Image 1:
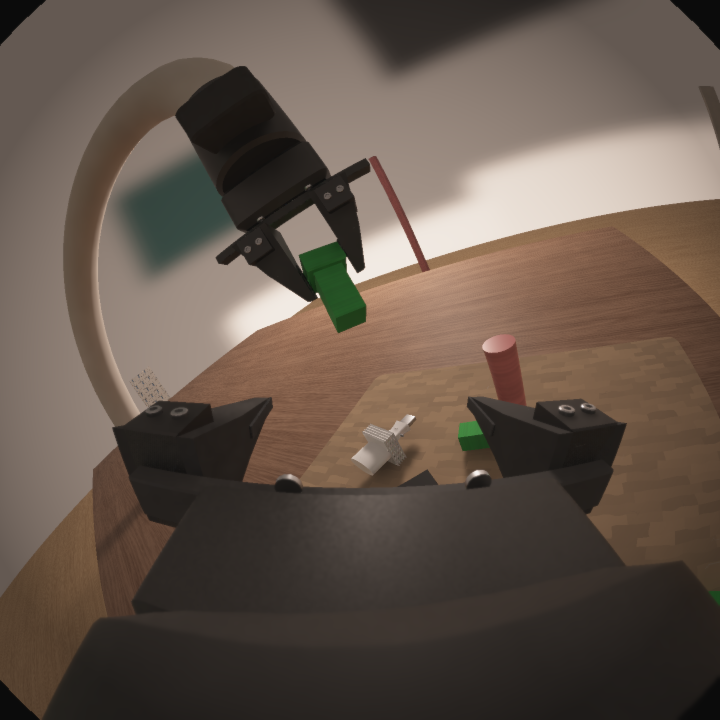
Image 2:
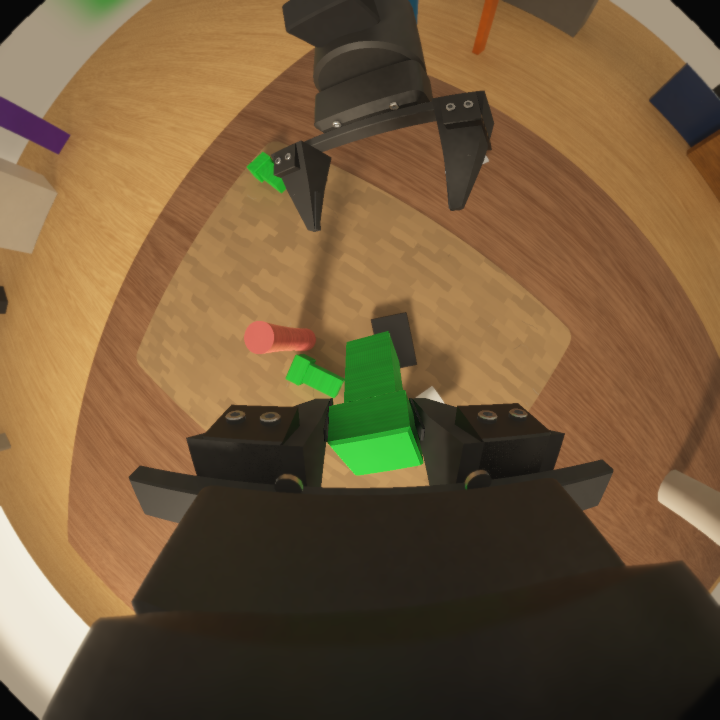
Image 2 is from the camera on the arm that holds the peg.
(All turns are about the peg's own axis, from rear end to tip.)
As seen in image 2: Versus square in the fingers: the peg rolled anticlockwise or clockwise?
Anticlockwise
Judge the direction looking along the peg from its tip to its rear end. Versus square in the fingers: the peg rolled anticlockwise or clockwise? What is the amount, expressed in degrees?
19° clockwise
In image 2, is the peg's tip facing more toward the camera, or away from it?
Away
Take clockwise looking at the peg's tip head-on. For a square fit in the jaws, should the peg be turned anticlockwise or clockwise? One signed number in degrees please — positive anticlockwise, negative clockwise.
19
